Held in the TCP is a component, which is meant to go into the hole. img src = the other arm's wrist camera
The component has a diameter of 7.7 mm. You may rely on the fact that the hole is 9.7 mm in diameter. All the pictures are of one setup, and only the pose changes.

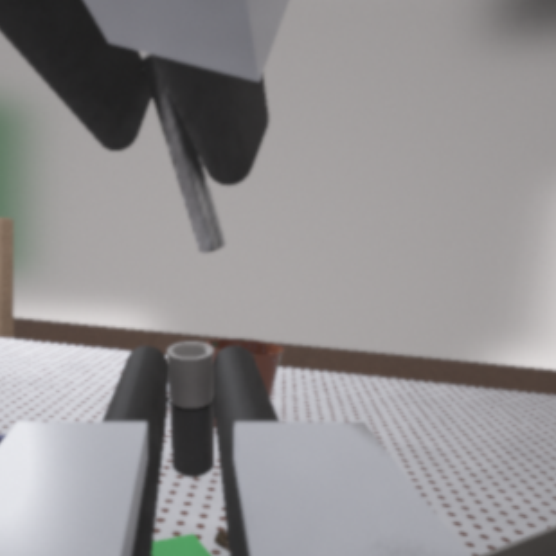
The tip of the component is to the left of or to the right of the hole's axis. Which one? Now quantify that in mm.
7 mm right
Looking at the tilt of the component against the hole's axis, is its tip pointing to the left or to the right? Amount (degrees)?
16.1 degrees right
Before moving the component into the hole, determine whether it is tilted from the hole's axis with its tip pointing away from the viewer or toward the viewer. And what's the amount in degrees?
4.2 degrees toward
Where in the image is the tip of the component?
[213, 249]

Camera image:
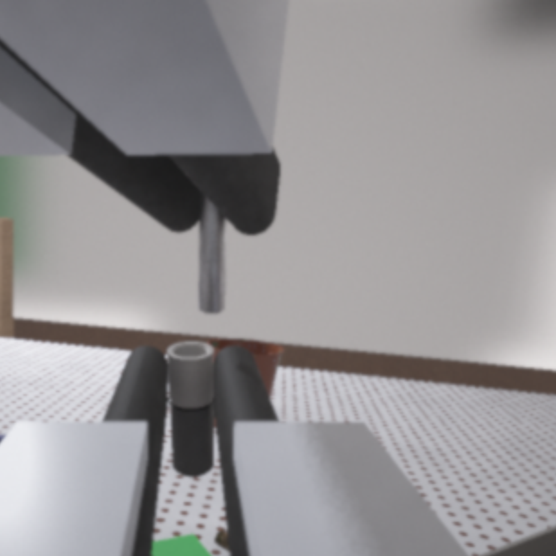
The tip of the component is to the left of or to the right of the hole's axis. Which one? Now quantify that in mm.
6 mm right
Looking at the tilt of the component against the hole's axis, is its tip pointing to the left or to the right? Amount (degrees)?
1.4 degrees left
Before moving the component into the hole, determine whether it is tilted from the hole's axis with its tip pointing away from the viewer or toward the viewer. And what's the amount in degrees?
0.4 degrees away
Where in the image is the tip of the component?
[211, 310]

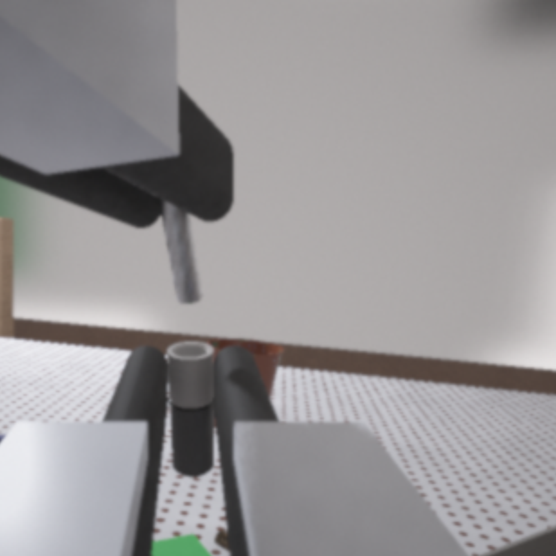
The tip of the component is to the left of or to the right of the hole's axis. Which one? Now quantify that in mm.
0 mm
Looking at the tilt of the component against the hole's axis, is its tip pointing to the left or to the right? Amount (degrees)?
8.0 degrees right
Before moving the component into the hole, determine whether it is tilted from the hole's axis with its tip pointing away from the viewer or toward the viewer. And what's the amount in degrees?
2.5 degrees away
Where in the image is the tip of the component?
[190, 300]

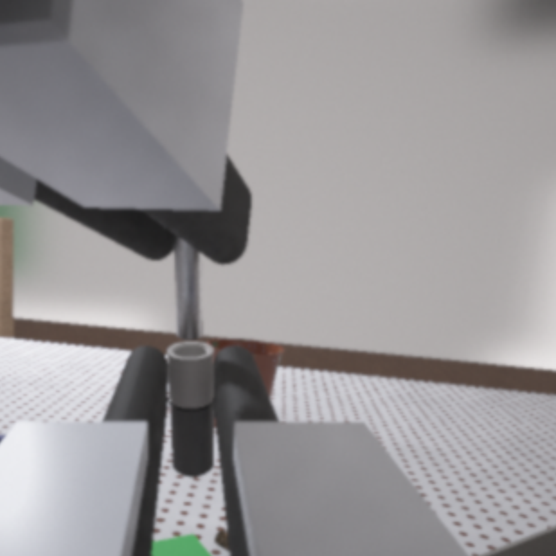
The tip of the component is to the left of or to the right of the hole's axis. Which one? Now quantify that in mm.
0 mm
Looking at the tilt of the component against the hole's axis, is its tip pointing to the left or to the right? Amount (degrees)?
0.0 degrees
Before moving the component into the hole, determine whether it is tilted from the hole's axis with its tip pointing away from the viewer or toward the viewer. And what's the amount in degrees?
0.0 degrees
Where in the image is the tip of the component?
[189, 336]
